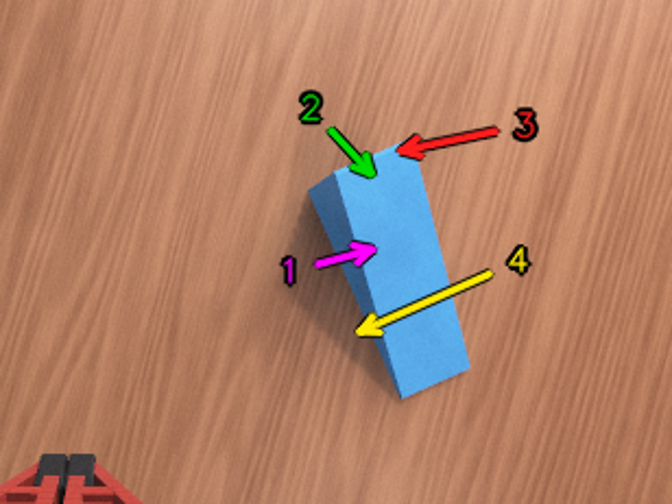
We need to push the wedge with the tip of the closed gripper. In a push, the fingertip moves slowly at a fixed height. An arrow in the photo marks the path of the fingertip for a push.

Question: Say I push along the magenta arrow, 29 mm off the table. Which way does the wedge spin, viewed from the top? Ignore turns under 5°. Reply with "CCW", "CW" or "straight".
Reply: straight
